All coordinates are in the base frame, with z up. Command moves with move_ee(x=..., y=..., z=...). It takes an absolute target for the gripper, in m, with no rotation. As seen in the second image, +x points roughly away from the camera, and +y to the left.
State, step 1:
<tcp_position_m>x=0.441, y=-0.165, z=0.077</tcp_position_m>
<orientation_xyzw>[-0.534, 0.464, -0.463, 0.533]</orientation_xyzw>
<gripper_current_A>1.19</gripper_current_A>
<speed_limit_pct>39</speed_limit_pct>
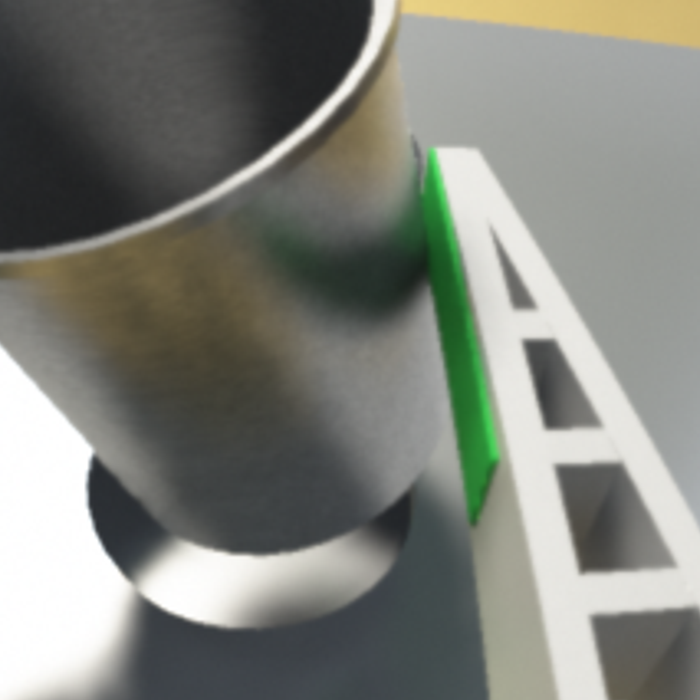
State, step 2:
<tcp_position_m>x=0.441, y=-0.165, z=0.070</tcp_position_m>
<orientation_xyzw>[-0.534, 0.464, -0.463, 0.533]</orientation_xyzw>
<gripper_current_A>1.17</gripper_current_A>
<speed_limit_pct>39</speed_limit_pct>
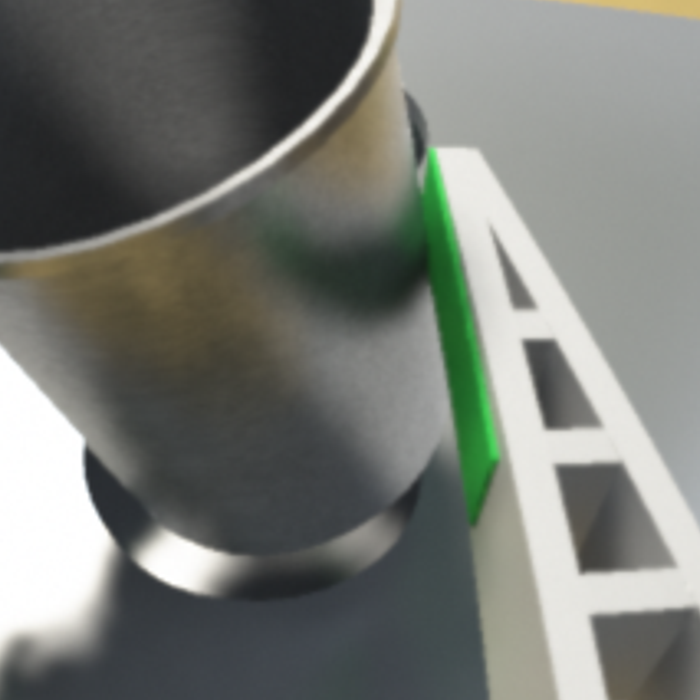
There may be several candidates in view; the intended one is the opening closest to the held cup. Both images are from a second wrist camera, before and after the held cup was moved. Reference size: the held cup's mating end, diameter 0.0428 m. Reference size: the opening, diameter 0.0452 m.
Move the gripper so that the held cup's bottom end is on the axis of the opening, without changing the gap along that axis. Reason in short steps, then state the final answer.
Now at x=0.441, y=-0.165, z=0.070
Move by x=-0.001, y=0.003, z=0.000
x: 0.441 - 0.001 = 0.440
y: -0.165 + 0.003 = -0.162
z: 0.070 + 0.000 = 0.070
Answer: move_ee(x=0.440, y=-0.162, z=0.070)

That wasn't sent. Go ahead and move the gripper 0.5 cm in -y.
move_ee(x=0.441, y=-0.170, z=0.070)

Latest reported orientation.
[-0.534, 0.464, -0.463, 0.533]

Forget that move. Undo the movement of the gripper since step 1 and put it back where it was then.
move_ee(x=0.441, y=-0.165, z=0.077)
